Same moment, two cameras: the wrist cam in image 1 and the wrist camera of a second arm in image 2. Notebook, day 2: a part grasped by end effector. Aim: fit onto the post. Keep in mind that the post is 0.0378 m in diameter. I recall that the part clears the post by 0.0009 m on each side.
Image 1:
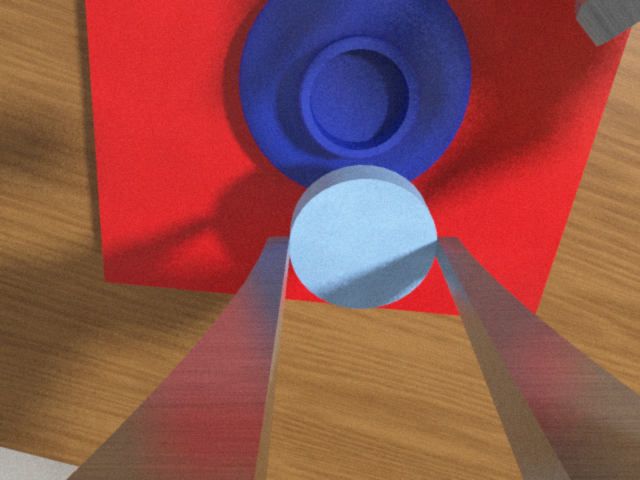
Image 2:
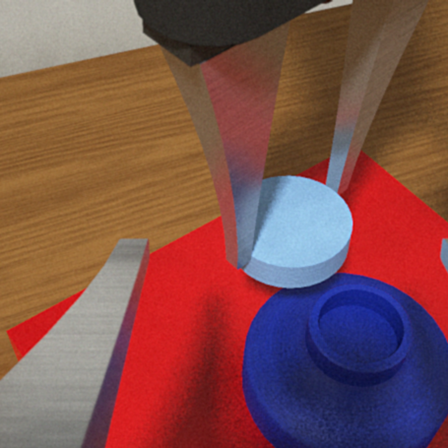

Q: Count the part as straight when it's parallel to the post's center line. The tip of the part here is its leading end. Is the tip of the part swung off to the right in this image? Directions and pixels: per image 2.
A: Yes.
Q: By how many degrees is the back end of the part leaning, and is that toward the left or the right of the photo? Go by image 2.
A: 3°, toward the left.
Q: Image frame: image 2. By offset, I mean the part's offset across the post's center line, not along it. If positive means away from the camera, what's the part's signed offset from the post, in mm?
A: +19 mm
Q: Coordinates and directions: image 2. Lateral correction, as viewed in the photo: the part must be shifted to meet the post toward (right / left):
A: Right
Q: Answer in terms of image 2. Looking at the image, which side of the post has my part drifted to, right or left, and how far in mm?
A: Left, 33 mm
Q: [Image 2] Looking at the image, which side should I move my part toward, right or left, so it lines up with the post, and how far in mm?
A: Right, 33 mm
